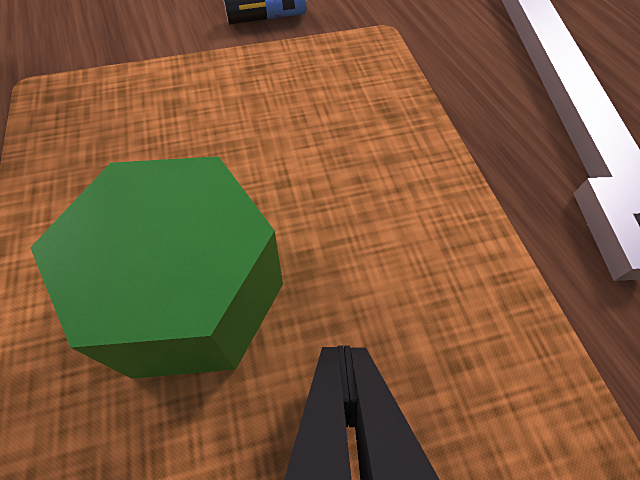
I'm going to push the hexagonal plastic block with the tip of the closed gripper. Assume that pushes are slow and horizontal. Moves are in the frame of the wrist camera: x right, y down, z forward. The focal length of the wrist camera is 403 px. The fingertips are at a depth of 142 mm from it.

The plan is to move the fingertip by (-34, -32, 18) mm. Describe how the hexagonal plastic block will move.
It slides, and turns counterclockwise by about 15° (seen from above).

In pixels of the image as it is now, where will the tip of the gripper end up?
(253, 261)
